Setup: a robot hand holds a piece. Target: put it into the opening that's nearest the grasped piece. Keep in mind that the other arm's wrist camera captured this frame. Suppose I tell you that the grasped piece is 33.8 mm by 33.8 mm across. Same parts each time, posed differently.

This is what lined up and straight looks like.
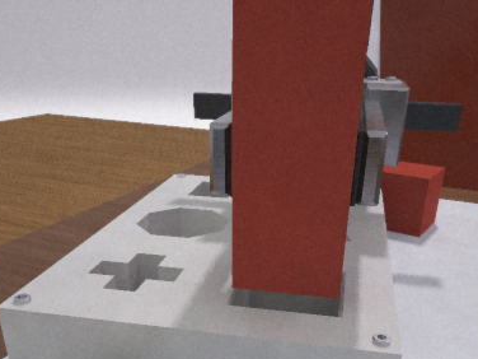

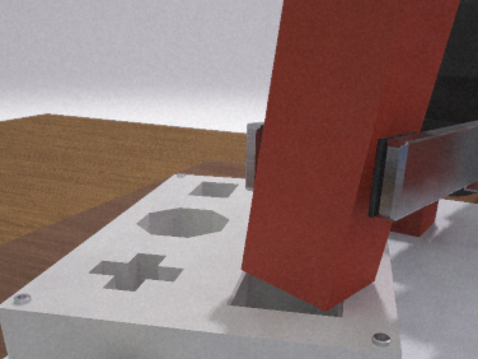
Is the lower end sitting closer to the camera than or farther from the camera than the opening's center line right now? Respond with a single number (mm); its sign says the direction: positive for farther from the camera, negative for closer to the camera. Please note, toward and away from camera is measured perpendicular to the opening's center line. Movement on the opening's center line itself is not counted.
1.4

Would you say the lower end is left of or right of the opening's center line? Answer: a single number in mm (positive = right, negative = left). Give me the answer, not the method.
6.3

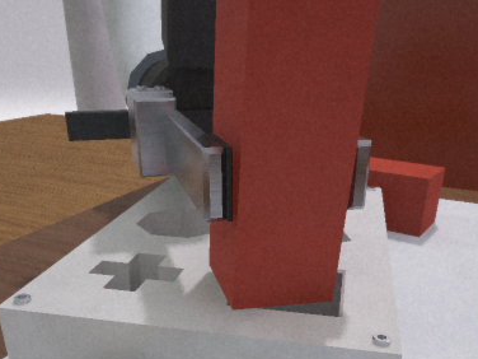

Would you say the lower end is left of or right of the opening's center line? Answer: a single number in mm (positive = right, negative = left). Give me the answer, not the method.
-7.9

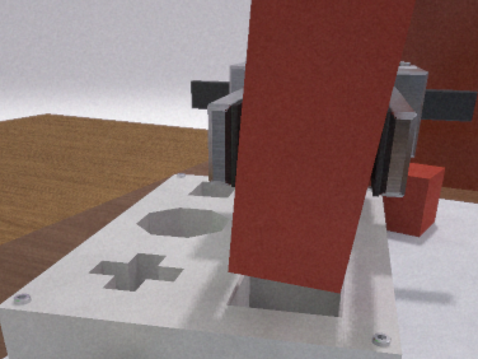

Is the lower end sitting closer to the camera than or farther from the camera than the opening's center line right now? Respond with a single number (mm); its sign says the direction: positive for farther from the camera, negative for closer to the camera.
-6.6

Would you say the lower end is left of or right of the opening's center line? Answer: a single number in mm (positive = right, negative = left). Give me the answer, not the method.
-0.5

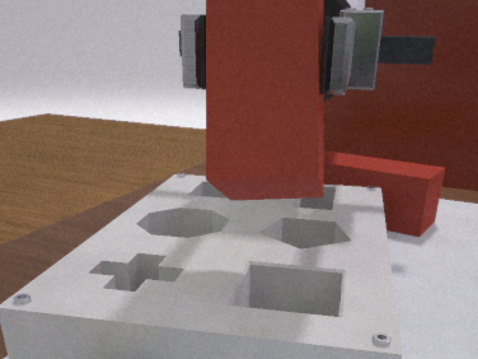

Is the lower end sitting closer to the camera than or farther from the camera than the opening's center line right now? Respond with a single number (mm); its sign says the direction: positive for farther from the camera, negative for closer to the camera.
6.8

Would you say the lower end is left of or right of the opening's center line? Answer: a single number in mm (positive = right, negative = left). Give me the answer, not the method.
-8.6

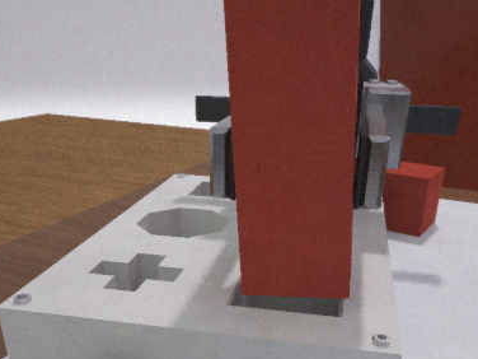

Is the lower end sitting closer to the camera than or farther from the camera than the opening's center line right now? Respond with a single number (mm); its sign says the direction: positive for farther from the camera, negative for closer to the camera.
0.7

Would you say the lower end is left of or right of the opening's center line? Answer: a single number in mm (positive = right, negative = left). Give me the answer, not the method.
3.3

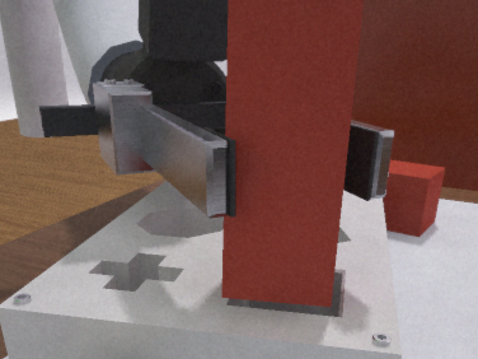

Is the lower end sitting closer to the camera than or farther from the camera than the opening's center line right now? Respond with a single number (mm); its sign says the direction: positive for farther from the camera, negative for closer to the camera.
-3.3

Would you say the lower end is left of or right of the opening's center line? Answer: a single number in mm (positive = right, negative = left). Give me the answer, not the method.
-3.5

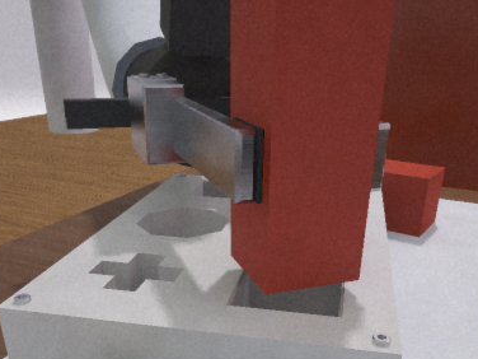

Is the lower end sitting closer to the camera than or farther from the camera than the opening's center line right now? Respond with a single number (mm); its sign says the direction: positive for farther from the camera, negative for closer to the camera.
5.3

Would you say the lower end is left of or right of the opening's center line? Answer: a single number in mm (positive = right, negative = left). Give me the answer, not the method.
0.1
